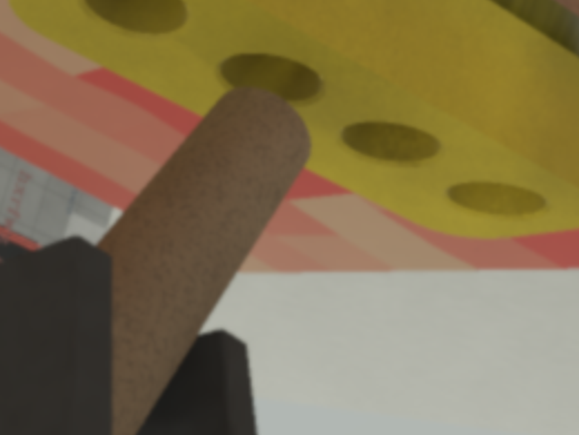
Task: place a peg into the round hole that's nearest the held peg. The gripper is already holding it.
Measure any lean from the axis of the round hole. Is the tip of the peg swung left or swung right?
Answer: It's swung right.
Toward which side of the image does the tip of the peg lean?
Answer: Right
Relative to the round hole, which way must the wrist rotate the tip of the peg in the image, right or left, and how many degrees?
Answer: Left, 17 degrees
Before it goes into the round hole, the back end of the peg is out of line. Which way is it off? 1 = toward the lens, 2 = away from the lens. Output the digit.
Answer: 1
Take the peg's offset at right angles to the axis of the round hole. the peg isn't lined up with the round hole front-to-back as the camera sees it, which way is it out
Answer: forward, toward the camera
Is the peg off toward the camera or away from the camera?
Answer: toward the camera
